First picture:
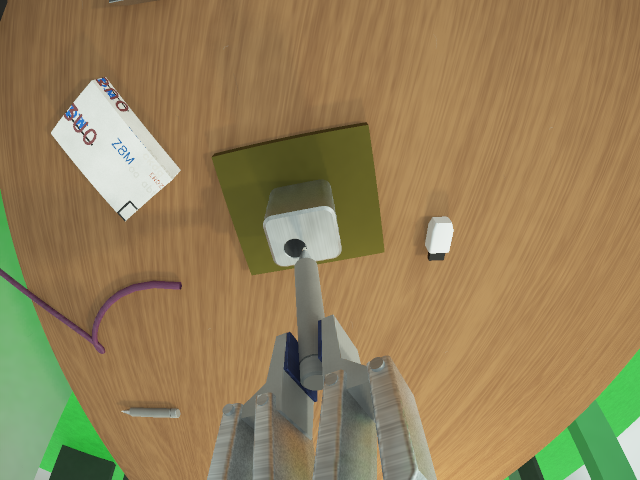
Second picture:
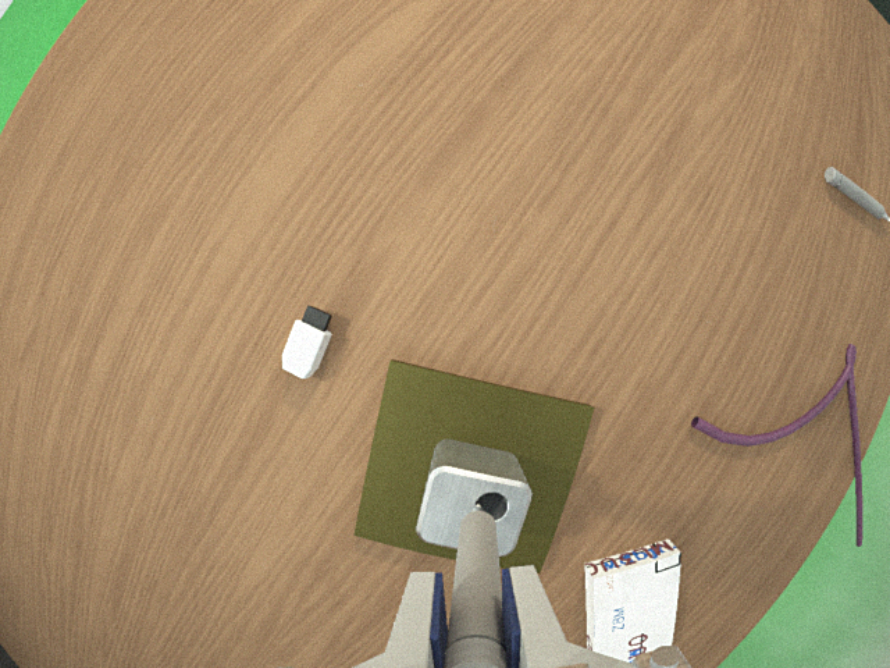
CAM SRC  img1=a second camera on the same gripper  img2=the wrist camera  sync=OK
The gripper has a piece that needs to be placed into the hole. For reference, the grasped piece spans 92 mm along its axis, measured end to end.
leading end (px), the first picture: (304, 248)
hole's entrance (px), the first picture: (295, 248)
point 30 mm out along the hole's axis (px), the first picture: (293, 280)
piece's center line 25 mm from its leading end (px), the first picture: (306, 274)
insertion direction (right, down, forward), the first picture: [-0.03, -0.50, 0.87]
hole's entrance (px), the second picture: (491, 507)
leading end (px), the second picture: (478, 505)
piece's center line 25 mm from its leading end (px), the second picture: (477, 534)
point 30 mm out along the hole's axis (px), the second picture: (498, 545)
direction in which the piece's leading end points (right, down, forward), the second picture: [0.08, 0.02, 1.00]
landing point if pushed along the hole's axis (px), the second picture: (478, 504)
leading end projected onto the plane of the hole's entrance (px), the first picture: (304, 247)
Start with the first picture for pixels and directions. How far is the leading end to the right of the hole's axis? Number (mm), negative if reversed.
5
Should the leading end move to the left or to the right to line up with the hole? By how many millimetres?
5 mm left
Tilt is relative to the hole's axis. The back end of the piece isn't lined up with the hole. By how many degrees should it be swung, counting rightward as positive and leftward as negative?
-3°
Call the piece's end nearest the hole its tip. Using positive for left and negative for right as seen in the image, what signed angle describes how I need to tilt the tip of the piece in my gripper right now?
-3°
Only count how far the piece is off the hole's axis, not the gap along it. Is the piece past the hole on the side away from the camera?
No
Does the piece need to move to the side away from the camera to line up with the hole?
Yes
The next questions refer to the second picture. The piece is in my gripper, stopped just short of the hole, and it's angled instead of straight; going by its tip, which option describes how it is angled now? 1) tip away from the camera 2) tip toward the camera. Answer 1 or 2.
1
